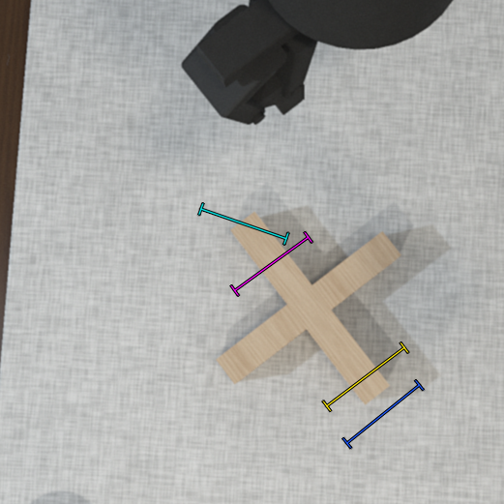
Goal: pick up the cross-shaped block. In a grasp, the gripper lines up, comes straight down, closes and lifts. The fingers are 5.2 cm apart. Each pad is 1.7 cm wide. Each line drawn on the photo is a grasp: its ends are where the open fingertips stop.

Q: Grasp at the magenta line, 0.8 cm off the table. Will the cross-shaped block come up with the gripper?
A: Yes
